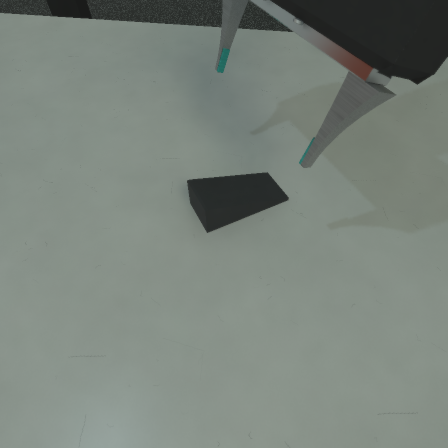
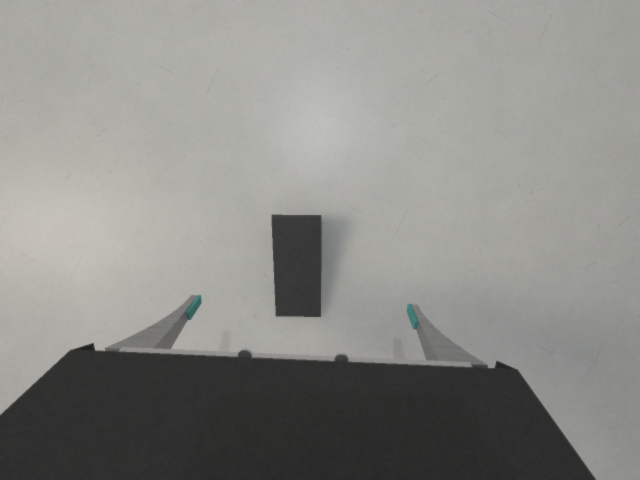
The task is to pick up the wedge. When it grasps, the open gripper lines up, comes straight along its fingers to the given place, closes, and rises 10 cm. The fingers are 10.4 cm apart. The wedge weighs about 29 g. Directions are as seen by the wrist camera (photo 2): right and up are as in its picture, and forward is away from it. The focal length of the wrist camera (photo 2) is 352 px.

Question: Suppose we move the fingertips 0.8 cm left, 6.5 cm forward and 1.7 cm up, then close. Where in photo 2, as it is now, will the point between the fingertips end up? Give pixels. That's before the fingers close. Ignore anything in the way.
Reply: [295, 261]

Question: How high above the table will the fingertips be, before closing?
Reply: 0.6 cm

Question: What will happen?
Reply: It's held firmly, and lifts cleanly.
